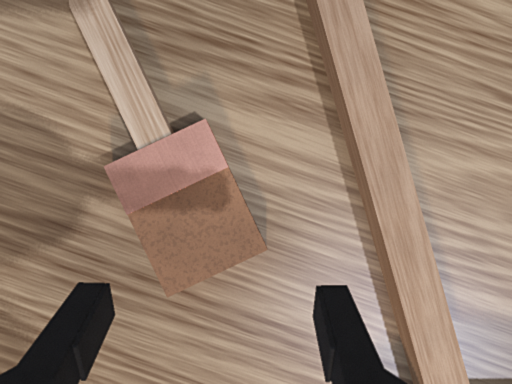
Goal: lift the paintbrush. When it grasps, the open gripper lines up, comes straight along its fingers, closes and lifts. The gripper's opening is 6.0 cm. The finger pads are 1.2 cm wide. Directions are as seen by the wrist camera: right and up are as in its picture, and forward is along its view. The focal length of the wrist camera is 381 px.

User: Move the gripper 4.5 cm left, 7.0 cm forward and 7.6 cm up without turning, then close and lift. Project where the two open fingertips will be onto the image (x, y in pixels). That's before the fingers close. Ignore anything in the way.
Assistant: (74, 100) and (199, 102)

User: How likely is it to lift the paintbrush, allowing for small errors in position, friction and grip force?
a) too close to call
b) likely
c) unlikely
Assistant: c
